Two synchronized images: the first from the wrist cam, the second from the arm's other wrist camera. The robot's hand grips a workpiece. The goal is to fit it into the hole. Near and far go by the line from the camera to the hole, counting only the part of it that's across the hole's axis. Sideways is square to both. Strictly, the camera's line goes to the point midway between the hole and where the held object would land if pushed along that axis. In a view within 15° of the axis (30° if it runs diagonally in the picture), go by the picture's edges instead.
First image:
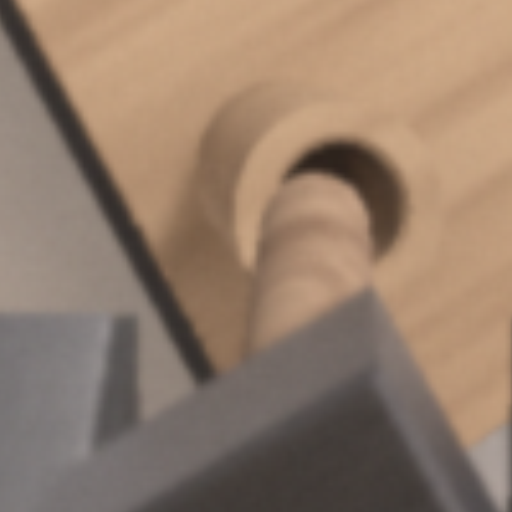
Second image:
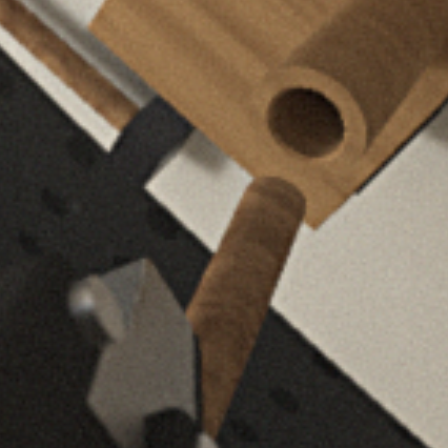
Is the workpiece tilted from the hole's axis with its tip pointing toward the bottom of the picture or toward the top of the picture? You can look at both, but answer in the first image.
up
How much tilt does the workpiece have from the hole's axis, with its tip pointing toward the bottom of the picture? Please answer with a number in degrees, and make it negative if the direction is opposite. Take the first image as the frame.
-7
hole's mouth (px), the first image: (339, 210)
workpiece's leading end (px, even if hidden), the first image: (314, 229)
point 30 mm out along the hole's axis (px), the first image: (411, 262)
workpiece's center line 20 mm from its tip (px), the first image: (312, 310)
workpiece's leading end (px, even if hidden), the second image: (275, 200)
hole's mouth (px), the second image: (306, 125)
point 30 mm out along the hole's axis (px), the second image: (197, 247)
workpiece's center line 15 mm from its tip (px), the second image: (241, 279)
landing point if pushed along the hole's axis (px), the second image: (316, 150)
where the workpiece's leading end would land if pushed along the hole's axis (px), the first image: (291, 210)
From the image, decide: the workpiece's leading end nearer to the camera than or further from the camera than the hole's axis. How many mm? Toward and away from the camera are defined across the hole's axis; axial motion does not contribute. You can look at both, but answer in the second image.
2.2 mm further
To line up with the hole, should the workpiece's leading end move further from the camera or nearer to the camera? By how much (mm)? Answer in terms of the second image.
2.2 mm nearer
